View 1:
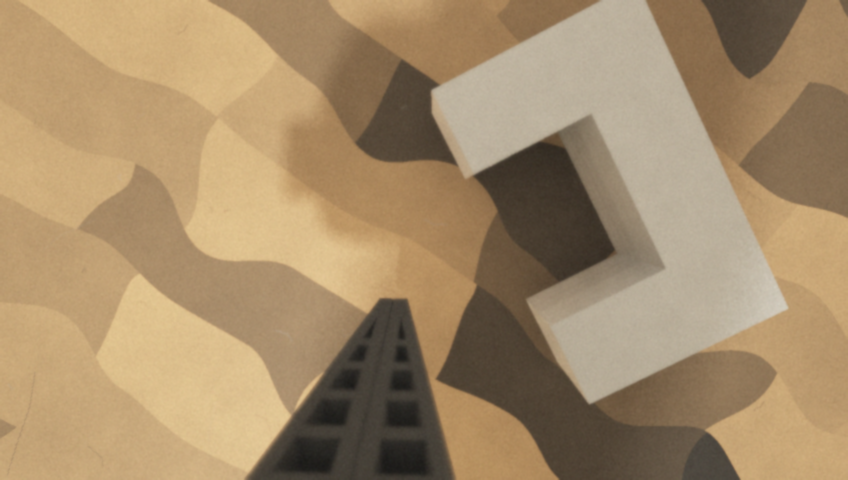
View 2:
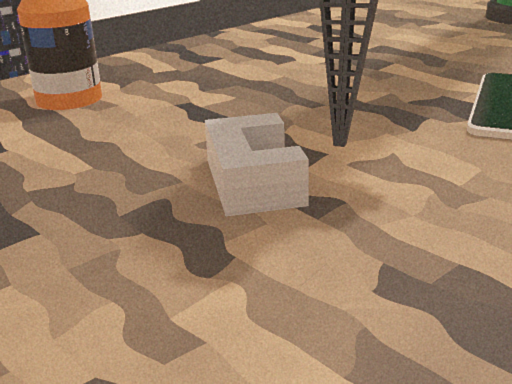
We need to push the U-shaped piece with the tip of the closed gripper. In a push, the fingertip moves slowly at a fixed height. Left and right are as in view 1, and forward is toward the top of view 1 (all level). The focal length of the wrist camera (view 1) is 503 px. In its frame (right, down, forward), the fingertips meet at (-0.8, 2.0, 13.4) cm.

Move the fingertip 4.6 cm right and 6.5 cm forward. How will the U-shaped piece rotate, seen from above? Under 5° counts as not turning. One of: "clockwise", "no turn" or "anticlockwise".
clockwise
